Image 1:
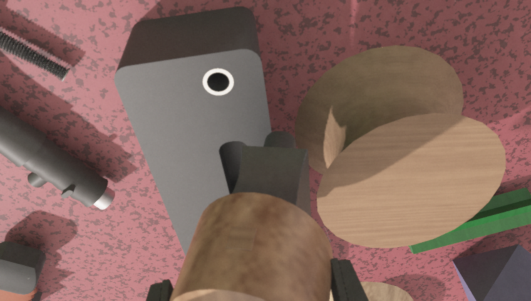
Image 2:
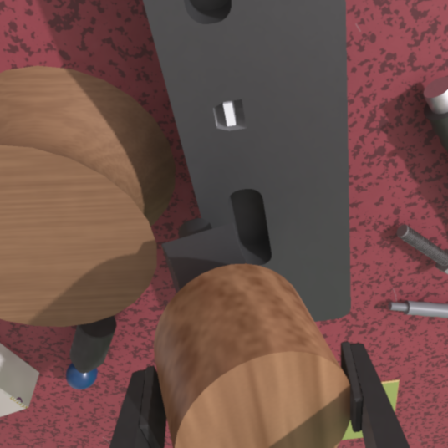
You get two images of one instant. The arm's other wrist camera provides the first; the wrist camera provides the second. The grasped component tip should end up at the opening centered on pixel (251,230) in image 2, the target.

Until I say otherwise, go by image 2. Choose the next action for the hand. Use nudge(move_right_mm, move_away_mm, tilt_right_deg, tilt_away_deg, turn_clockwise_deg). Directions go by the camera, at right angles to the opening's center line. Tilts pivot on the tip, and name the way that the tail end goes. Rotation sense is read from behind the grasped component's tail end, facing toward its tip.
nudge(15.6, -8.0, -15, 5, -1)
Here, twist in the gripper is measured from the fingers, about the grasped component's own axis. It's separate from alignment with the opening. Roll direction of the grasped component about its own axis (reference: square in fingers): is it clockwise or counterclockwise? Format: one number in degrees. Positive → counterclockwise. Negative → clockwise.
0.4
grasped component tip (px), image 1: (283,163)
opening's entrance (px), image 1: (239,174)
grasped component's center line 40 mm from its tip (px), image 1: (262,262)
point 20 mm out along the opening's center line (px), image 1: (240,216)
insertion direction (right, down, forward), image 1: [-0.08, -0.64, 0.76]
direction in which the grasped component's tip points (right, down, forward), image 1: [0.18, -0.69, 0.70]
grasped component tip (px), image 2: (201,257)
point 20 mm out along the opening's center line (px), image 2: (254,277)
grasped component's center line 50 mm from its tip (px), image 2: (250,386)
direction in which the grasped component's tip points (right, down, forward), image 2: [-0.33, -0.54, 0.77]
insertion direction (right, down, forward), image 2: [-0.08, -0.63, 0.77]
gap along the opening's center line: 3 mm
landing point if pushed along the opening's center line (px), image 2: (201,250)
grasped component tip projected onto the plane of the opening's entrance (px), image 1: (282,157)
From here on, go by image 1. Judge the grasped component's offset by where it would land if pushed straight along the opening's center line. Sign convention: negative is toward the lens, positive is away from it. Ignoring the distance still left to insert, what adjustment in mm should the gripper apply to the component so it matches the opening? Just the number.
6
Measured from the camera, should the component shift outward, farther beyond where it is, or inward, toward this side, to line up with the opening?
Outward
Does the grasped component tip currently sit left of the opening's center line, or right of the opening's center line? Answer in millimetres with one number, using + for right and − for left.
16
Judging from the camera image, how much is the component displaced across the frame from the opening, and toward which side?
16 mm toward the right
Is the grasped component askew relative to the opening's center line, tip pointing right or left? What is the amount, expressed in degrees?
right, 15.3 degrees
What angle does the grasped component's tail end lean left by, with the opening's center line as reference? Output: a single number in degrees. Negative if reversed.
15.3
